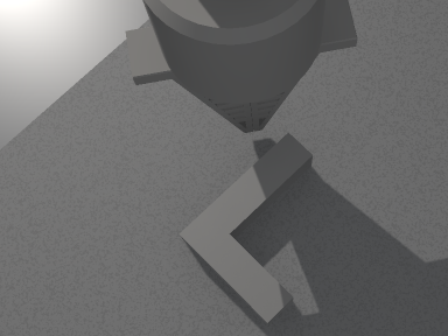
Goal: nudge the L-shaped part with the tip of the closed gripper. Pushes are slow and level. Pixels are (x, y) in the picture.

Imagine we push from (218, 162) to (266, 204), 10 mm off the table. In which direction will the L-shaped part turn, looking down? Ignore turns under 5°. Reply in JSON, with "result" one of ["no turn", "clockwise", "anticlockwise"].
{"result": "clockwise"}
